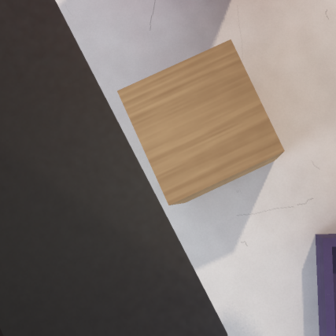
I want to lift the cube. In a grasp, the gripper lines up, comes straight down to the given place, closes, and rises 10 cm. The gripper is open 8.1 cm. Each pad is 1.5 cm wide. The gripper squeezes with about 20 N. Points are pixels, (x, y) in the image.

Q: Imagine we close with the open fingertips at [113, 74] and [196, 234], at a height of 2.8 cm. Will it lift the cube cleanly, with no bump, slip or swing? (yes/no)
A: yes
